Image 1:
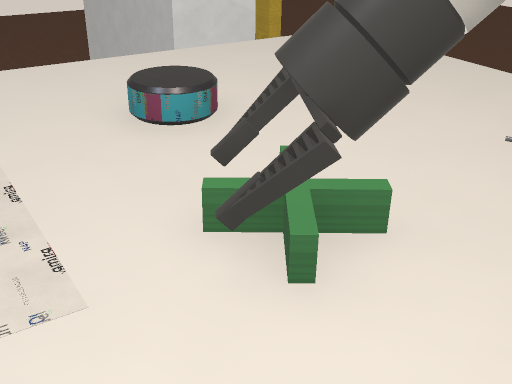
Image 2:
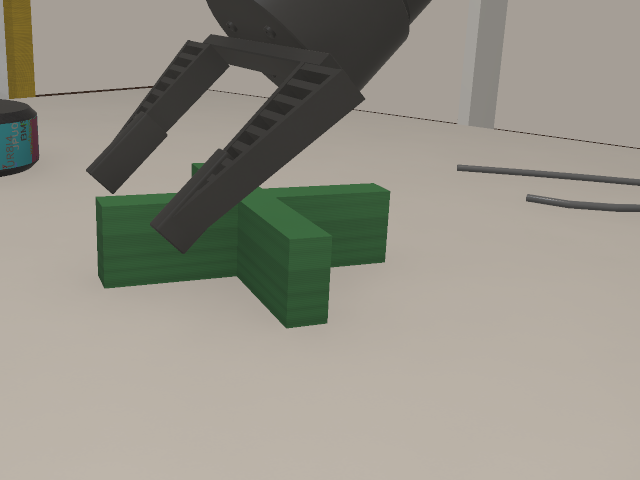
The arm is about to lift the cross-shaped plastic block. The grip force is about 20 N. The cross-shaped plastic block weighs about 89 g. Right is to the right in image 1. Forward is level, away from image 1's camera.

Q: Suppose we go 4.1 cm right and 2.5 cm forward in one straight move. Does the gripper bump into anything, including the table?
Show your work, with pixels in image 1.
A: Path of the gripper's tip: [220, 186] to [285, 170]
Height above the table: 2.8 cm to 2.8 cm
After 2.7 cm, a finger hits the cross-shaped plastic block at [287, 206].
Answer: Yes.
